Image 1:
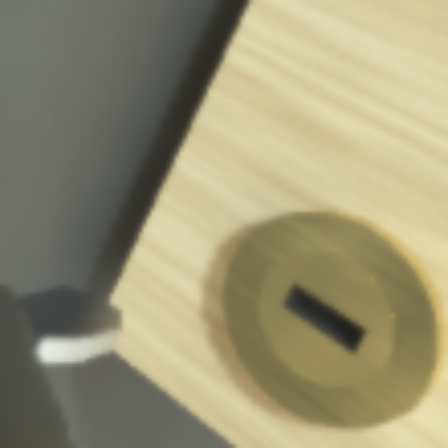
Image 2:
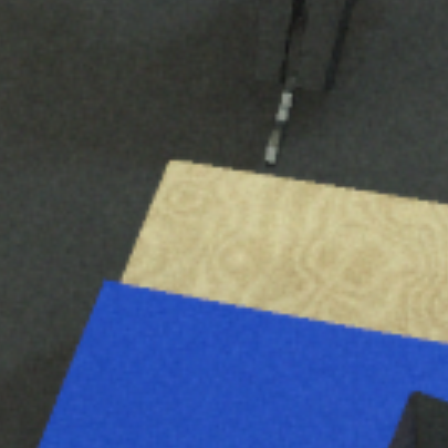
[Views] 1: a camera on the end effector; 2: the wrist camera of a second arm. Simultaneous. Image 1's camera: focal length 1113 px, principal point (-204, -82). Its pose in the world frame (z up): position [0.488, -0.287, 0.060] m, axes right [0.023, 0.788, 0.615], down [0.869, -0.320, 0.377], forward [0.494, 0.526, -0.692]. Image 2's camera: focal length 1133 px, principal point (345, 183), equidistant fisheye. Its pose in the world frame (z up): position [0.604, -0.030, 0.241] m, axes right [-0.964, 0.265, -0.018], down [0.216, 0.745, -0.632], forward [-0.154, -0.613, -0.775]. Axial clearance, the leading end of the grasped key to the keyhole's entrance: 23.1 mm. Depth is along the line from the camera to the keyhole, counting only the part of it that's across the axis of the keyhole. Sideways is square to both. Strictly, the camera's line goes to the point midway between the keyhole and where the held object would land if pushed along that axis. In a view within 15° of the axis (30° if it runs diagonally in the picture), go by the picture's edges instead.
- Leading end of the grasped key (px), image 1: (107, 314)
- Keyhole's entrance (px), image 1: (323, 317)
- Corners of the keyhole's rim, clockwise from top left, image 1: (293, 281), (367, 330), (354, 355), (281, 305)
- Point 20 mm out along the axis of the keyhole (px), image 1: (241, 345)
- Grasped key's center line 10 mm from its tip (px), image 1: (49, 331)
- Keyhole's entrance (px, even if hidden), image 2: (259, 210)
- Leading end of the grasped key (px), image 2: (270, 164)
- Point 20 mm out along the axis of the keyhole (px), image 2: (280, 147)
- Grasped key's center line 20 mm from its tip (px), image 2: (286, 108)
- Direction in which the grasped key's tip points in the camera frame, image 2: [-0.17, 0.76, -0.62]
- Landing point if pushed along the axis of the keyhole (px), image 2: (246, 234)
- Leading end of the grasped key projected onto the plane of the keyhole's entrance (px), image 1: (213, 288)

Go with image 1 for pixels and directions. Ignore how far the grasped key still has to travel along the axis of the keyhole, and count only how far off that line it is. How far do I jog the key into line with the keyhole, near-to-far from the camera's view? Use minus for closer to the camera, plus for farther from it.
-10.5 mm

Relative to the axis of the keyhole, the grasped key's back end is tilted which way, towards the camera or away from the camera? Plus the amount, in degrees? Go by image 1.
2° away

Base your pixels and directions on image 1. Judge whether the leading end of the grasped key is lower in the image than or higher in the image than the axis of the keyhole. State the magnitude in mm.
5.7 mm higher

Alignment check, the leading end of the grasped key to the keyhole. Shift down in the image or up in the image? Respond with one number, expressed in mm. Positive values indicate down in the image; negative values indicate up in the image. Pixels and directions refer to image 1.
5.7

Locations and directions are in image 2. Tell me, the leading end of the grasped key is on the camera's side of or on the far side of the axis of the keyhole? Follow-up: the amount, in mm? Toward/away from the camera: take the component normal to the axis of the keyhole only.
11.9 mm to the far side
